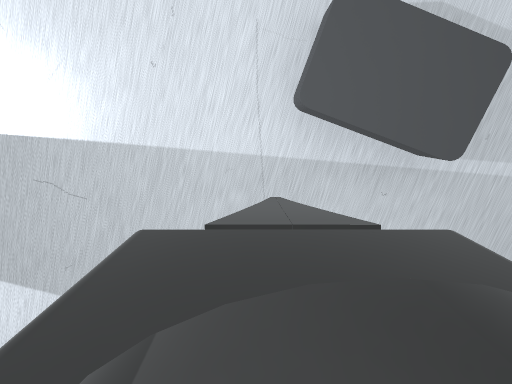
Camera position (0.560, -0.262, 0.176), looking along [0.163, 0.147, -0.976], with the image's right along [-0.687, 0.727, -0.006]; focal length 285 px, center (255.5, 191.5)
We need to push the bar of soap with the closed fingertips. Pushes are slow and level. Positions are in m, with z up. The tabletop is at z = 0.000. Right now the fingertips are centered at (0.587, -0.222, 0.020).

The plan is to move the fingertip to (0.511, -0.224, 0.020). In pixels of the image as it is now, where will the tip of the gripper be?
(374, 107)

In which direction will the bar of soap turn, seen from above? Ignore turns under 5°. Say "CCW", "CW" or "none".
none

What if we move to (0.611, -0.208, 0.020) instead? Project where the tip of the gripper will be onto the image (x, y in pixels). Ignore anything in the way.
(265, 255)
